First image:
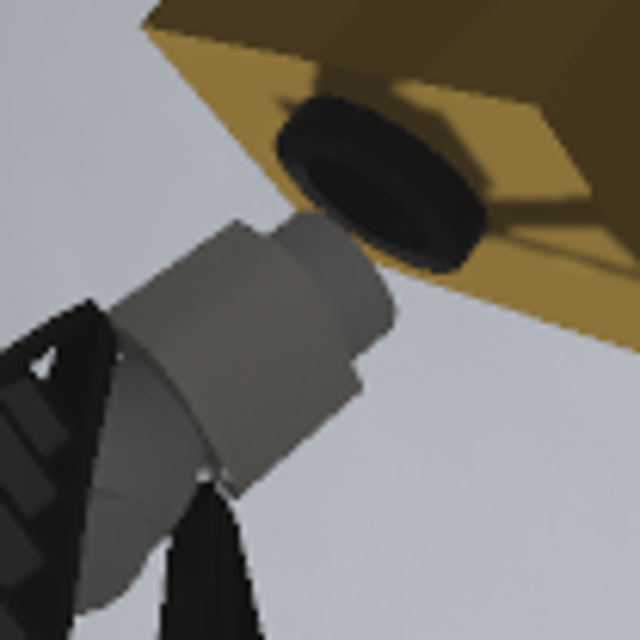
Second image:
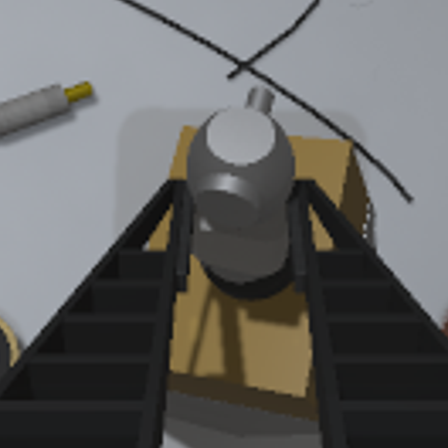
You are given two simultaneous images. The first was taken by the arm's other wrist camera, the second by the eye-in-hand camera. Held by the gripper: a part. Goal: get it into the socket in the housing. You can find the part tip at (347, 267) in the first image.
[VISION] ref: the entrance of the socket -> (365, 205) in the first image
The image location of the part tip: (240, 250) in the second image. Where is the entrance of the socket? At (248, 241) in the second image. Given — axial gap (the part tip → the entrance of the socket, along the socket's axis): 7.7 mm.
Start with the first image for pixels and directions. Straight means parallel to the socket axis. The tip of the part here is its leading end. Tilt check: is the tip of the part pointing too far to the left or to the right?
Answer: right
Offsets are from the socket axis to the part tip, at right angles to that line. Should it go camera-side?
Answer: No.
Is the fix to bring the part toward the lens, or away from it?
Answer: Away from the lens, 4.2 mm.
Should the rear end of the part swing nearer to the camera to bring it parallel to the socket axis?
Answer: no
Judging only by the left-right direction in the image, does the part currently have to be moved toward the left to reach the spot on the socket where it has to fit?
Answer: Yes
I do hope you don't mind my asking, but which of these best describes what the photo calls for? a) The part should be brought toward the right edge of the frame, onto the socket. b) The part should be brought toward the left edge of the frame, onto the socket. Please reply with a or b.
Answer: b
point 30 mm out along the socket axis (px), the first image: (191, 445)
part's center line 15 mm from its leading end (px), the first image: (228, 360)
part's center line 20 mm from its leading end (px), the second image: (240, 203)
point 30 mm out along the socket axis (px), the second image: (209, 185)
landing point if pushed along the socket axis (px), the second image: (249, 262)
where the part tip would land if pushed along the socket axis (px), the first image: (391, 207)
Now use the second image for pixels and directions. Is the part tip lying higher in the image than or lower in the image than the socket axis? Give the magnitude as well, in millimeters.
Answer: 4.8 mm lower
